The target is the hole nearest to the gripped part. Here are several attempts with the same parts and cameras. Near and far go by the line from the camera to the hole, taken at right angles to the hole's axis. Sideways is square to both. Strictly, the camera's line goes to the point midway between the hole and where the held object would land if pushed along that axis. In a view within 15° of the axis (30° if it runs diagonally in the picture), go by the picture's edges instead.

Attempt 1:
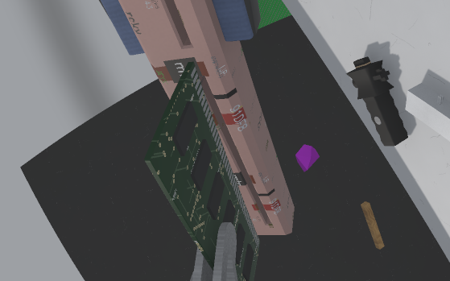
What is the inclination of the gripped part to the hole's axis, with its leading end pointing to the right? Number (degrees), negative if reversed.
3

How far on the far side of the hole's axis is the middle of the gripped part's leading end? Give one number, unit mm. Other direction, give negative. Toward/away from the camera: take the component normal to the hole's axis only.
-9.6

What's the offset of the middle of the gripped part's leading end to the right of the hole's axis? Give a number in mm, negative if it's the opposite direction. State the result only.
-3.4

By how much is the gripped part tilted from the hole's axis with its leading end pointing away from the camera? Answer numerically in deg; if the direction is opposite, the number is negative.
5

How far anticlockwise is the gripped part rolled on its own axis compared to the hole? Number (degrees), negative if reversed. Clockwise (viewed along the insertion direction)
-1

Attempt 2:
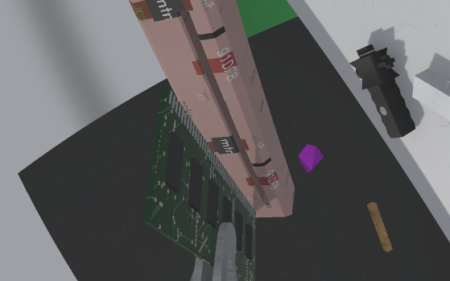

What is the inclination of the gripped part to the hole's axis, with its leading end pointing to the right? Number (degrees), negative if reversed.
-8

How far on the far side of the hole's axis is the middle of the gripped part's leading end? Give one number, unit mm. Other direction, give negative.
7.9

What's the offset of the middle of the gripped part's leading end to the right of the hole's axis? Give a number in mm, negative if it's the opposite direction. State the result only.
-1.0

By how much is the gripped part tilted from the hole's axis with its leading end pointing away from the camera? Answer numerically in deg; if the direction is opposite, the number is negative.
-9

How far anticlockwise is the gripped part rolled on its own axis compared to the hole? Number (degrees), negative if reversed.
-2

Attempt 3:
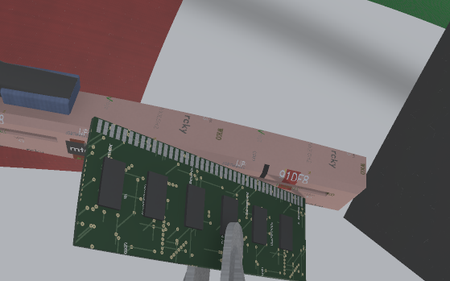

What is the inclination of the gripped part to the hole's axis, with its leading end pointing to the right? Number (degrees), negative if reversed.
-5

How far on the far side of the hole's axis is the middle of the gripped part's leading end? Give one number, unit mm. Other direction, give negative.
-16.2

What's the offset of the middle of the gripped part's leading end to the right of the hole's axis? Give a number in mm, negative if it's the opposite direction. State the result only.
2.9

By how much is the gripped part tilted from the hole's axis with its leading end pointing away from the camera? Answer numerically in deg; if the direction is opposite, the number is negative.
-7

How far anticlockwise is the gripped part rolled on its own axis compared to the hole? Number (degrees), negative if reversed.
-32

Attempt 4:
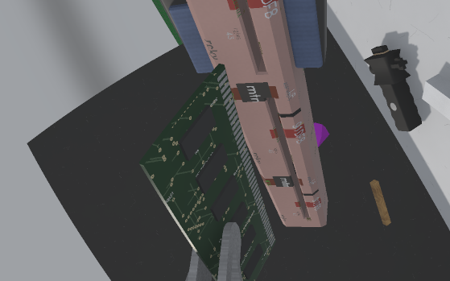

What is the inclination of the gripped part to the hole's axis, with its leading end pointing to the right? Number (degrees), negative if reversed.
21

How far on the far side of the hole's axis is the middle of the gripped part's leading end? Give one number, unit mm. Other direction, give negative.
-22.5

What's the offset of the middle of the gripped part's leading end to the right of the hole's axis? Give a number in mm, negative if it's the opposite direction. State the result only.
-13.6

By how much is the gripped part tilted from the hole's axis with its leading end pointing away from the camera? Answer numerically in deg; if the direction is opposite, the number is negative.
4

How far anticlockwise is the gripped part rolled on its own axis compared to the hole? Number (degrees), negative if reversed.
0

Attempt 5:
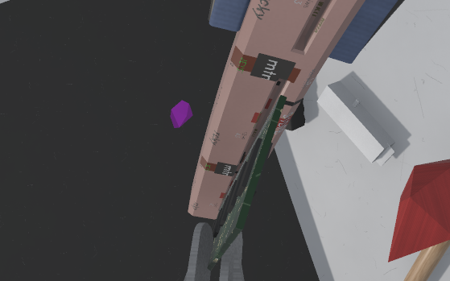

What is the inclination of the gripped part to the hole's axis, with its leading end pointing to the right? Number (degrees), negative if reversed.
10

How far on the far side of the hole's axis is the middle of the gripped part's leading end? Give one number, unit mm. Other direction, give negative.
-7.9

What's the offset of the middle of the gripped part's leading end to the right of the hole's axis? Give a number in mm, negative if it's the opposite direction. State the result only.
0.1

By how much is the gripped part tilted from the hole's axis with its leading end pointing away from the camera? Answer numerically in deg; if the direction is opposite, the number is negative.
-4

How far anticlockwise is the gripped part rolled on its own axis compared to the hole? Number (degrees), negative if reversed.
-1

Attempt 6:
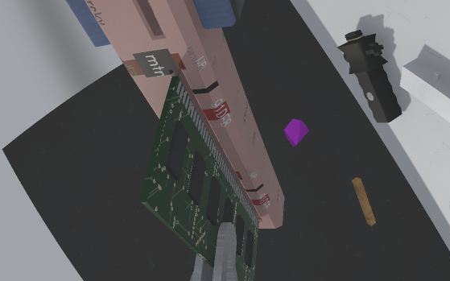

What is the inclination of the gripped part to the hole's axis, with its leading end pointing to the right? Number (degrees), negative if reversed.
0

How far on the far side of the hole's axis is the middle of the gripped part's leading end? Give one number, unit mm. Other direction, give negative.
0.0

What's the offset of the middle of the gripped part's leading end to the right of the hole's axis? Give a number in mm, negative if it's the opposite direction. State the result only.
0.0

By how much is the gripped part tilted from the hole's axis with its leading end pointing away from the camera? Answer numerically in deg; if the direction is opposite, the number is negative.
0

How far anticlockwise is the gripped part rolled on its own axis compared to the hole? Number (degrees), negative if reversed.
0

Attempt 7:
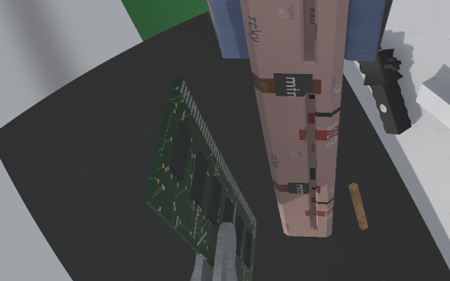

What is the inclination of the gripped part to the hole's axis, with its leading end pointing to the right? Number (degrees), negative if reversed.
0

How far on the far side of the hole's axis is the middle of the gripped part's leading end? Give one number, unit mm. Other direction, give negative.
-6.3

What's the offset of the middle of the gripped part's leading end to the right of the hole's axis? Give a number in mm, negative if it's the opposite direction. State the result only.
-28.7

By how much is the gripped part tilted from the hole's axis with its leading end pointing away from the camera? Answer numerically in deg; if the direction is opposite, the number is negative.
0

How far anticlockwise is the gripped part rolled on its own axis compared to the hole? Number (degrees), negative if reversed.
4

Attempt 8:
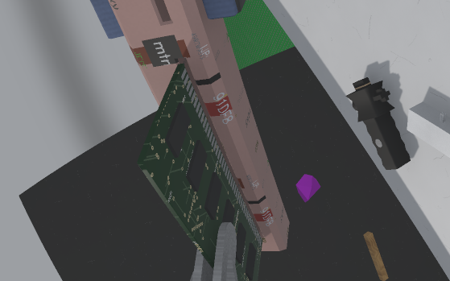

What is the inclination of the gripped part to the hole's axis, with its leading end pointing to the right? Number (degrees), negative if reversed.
0

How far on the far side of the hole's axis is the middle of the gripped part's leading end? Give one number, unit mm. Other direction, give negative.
0.3

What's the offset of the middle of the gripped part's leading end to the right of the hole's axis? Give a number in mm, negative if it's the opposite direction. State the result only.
0.1

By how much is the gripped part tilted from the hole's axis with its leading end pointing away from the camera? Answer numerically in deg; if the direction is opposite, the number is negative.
0

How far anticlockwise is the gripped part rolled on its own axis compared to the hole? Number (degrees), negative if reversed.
0
